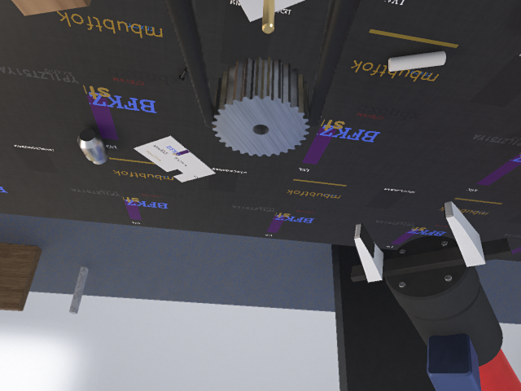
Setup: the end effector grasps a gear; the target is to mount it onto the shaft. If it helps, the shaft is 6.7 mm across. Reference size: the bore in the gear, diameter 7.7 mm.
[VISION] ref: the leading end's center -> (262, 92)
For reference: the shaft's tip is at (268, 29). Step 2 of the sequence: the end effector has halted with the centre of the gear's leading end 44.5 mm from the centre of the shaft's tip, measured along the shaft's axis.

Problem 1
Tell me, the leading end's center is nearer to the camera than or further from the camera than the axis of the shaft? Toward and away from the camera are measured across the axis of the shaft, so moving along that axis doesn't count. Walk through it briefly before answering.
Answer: Leading end at (262, 92), shaft at (268, 29)
Gap along the axis ≈ 44.5 mm
Pushed straight on, it lands at (264, 31)
Its miss has a component of 2.0 px further from the camera
Scale that way ≈ 1.56 px/mm
Offset = 2.0 / 1.56 = 1.3 mm
Answer: further
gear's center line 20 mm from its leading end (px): (260, 125)
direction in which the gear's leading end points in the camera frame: [0.03, -0.89, 0.46]
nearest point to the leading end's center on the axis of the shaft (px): (266, 91)
